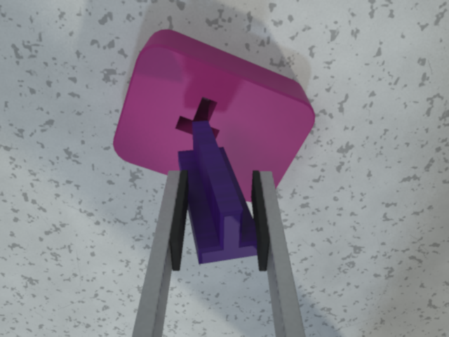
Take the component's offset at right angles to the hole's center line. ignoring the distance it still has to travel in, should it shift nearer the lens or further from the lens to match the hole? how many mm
further from the lens, 1 mm
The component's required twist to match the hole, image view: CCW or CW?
CW
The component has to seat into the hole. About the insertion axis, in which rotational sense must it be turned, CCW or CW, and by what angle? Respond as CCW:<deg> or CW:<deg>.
CW:22
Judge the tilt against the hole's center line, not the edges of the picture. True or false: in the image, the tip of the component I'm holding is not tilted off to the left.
False
